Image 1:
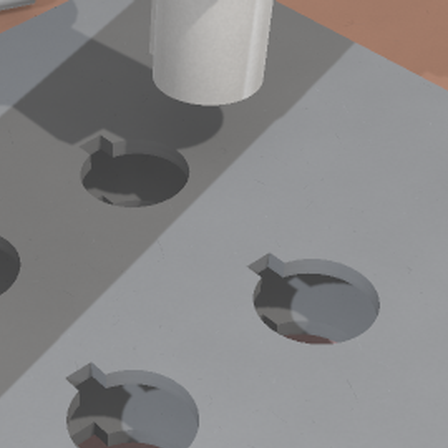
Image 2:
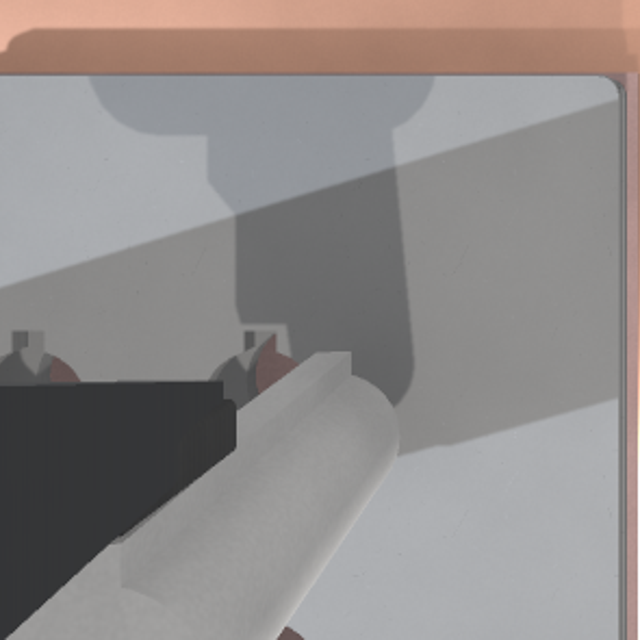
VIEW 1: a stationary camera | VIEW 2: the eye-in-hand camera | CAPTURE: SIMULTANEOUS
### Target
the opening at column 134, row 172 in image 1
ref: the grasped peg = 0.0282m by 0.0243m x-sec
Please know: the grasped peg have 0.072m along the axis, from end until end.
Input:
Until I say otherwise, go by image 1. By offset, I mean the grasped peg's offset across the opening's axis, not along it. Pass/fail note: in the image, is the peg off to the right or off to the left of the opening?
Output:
Off to the right
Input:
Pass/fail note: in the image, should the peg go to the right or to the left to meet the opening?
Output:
To the left
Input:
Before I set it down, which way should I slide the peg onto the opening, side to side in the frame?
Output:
Left
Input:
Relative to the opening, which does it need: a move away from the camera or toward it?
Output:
toward
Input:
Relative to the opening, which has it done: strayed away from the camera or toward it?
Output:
away
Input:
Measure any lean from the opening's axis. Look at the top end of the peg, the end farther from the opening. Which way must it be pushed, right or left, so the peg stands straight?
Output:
Left
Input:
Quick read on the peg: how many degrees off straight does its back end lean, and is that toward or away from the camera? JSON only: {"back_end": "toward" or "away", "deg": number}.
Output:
{"back_end": "away", "deg": 3}
